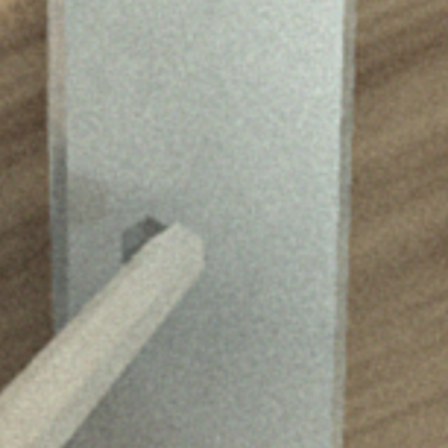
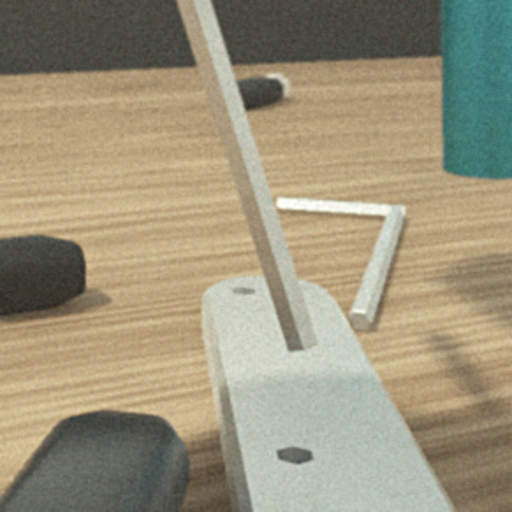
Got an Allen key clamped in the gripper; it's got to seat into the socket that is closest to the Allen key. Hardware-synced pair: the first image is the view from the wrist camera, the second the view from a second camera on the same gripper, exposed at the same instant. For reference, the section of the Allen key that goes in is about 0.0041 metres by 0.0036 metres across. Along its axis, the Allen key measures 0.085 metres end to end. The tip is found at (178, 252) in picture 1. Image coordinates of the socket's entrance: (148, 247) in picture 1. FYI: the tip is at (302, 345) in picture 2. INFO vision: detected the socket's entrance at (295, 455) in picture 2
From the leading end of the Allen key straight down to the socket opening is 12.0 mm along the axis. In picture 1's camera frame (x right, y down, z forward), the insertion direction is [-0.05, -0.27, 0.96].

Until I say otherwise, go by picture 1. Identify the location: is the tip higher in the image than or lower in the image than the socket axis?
higher
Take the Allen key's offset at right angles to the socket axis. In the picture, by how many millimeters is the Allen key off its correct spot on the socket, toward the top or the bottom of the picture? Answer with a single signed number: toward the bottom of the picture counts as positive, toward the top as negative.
-2.4 mm
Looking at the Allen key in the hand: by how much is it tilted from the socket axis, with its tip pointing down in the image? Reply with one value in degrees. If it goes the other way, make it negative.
-1
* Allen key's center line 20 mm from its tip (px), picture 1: (108, 332)
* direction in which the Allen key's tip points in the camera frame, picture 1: [0.25, -0.28, 0.93]
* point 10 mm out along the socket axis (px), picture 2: (296, 370)
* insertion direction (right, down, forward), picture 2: [0.00, 1.00, 0.07]
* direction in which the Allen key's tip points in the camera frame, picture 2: [0.30, 0.95, 0.07]
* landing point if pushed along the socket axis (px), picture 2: (301, 445)
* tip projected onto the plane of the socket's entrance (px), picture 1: (162, 215)
